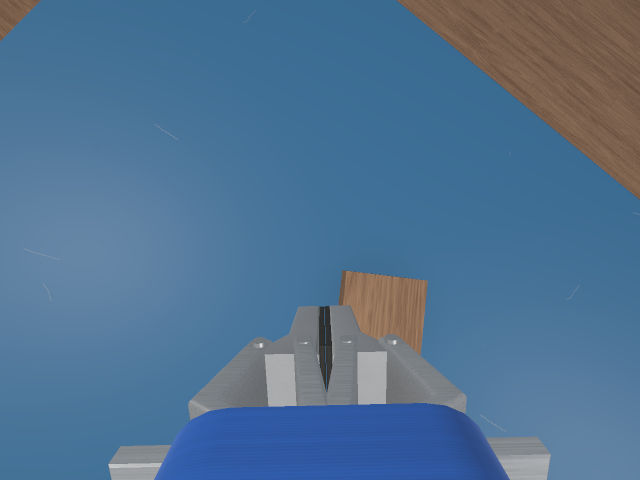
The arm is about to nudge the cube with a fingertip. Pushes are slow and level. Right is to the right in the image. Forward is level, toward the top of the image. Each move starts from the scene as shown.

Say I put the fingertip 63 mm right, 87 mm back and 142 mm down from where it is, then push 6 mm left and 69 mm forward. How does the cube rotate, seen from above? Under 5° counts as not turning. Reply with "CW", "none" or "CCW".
CCW

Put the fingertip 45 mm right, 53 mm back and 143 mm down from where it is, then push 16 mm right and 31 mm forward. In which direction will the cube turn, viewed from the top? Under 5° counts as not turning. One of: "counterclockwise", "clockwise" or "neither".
counterclockwise
